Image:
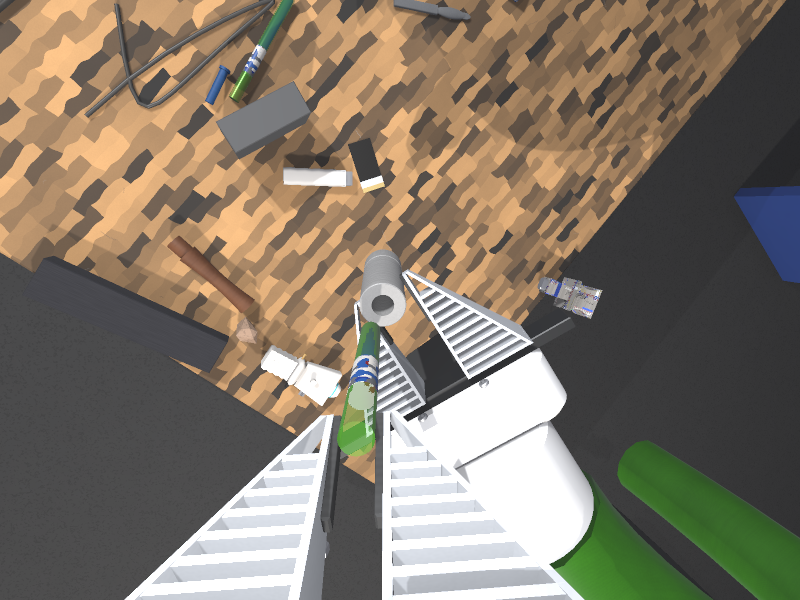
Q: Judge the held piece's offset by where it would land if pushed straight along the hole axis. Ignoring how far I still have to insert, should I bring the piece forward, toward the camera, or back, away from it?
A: I should bring it forward.
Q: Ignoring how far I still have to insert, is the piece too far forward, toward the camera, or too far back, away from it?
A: It's too far back.
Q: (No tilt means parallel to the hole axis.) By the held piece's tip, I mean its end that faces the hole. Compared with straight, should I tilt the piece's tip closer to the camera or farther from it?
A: Closer to the camera.
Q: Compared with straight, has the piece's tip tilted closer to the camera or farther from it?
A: Farther from the camera.
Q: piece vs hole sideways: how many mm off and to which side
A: 4.7 mm, left
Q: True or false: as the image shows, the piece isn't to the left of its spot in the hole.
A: False
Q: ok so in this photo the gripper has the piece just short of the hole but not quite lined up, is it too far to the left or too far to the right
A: too far to the left
